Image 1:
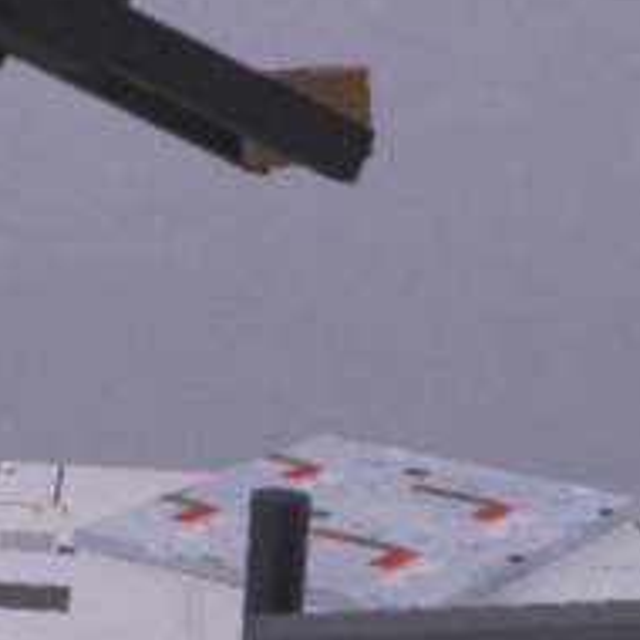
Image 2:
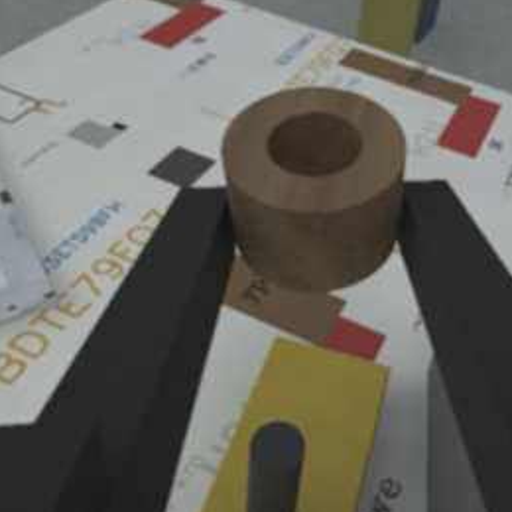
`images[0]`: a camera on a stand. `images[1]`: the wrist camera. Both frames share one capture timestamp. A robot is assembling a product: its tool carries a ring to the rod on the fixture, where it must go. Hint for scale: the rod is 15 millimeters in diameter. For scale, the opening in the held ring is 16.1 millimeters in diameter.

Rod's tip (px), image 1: (280, 495)
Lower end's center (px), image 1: (308, 160)
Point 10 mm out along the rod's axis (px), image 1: (283, 456)
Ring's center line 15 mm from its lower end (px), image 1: (304, 97)
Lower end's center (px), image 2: (317, 226)
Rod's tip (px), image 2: (277, 446)
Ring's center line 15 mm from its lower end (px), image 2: (315, 170)
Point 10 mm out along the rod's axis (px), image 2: (279, 427)
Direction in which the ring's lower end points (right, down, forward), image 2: [-0.06, 0.71, 0.70]
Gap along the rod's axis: 83.9 mm
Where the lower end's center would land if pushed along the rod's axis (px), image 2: (290, 448)
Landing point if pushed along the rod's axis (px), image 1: (285, 499)
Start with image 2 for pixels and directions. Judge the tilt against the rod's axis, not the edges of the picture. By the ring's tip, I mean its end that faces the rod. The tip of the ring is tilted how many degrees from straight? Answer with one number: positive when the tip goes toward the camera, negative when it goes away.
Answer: -5°
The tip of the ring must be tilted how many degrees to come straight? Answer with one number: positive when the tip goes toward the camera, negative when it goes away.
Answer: +5°
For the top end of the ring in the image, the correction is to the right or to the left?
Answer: right
